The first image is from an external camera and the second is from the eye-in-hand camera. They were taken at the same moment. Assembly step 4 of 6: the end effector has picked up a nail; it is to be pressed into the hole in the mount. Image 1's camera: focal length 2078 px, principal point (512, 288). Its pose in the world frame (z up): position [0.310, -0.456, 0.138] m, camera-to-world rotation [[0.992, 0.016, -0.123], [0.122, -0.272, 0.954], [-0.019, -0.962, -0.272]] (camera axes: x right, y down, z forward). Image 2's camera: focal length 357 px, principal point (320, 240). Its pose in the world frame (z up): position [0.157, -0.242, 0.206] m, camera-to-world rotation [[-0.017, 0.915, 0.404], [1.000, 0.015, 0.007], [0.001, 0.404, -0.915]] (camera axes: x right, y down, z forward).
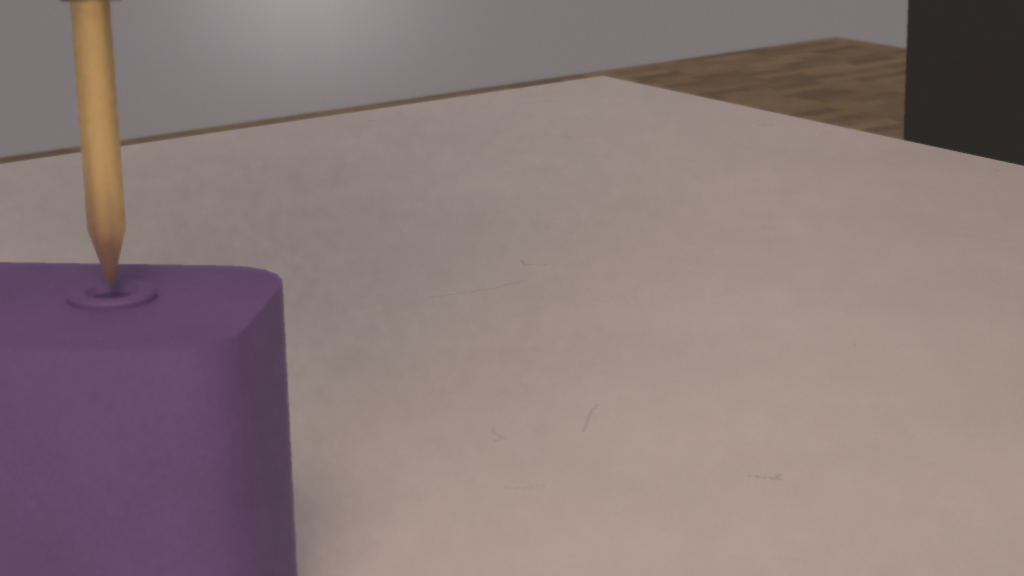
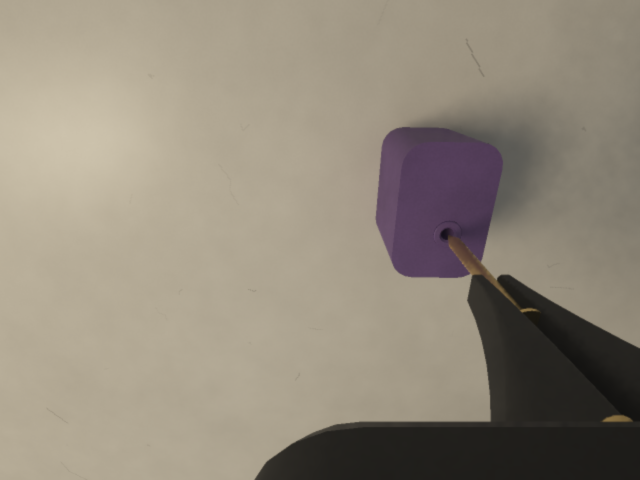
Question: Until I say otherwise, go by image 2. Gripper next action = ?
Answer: It's lined up and straight, so slide it straight in.
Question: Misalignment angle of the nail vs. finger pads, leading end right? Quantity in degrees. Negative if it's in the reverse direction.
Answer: 0
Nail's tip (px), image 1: (110, 283)
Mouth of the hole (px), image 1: (111, 290)
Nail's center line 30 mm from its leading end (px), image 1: (95, 72)
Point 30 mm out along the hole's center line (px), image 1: (96, 80)
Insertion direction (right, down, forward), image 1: [0.02, 0.96, 0.27]
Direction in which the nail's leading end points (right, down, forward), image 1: [0.02, 0.96, 0.27]
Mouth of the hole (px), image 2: (448, 234)
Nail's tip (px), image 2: (448, 235)
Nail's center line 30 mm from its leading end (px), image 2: (475, 268)
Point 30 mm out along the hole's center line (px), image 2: (474, 266)
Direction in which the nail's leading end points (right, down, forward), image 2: [0.00, -0.40, 0.91]
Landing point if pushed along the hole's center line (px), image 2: (447, 234)
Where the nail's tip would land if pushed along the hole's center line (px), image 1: (111, 291)
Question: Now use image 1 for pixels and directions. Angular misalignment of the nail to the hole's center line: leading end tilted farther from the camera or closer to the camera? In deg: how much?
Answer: 0°
